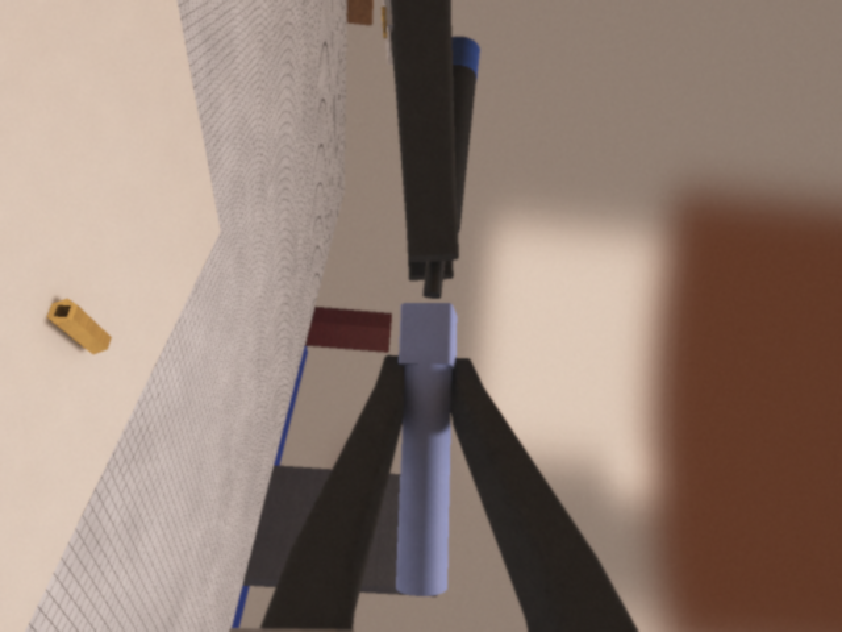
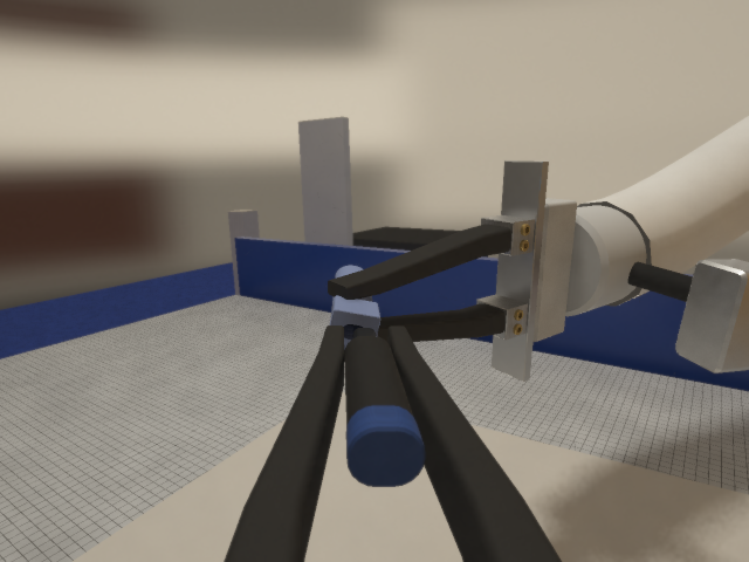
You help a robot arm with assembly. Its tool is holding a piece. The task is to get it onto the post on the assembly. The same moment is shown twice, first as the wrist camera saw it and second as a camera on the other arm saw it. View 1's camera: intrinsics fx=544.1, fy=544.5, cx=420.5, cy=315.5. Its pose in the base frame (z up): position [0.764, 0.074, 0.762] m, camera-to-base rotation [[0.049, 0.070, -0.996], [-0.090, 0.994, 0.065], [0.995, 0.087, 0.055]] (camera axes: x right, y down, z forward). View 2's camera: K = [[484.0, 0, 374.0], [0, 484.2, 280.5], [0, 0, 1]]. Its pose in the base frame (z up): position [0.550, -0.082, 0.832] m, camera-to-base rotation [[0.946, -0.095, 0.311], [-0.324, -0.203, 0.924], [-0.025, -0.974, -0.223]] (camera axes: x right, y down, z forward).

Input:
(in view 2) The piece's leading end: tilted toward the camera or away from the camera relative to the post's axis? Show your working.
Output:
Leading end at (353, 332)
30 mm back along its center line: (353, 307)
If it were straight, that would be at (351, 312)
The difference has a component of 5.3 px toward the camera
At about 2.25 px/mm, that's 5.3 / 2.25 = 2.4 mm
Its rear end leans asin(2.4 / 30) = 5° that way, so its leading end points away from the camera
So: away
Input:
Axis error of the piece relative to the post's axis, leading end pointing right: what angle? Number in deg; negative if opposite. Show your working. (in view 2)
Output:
Leading end at (353, 332)
30 mm back along its center line: (353, 307)
If it were straight, that would be at (351, 312)
The difference has a component of 2.2 px right
At about 2.32 px/mm, that's 2.2 / 2.32 = 0.9 mm
Its rear end leans asin(0.9 / 30) = 2° that way, so its leading end points left
So: -2
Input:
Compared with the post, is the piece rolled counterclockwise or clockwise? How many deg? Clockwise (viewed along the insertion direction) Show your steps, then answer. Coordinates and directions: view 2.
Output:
Across its leading end, its midline runs from (330, 328) to (377, 336)
Matched to the post, that would run from (329, 332) to (377, 332)
So it's rolled about 9° counterclockwise
So: counterclockwise, 9°
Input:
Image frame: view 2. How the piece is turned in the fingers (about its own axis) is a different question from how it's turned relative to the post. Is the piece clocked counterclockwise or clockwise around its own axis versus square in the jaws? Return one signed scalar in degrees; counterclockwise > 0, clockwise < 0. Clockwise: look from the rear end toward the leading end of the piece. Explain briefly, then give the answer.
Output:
Across its leading end, its midline runs from (330, 328) to (377, 336)
Square in the fingers, that would run from (329, 333) to (377, 331)
So it's rolled about 12° counterclockwise
So: 12
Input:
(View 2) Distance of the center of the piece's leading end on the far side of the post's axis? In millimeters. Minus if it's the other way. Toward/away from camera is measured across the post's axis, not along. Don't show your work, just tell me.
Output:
-0.6
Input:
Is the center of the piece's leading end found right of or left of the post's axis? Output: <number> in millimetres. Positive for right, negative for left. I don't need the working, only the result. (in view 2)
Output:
-3.7
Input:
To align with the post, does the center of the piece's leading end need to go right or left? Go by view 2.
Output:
right
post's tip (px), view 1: (431, 295)
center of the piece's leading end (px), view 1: (430, 309)
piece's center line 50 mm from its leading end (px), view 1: (424, 479)
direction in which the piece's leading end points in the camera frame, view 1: [0.03, -0.98, 0.21]
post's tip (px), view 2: (364, 335)
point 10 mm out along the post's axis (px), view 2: (363, 327)
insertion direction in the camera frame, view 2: [0.07, 0.18, -0.98]
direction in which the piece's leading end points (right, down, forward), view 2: [0.05, 0.26, -0.96]
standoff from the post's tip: 3.6 mm
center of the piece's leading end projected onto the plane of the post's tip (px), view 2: (354, 335)
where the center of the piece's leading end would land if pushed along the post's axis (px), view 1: (431, 298)
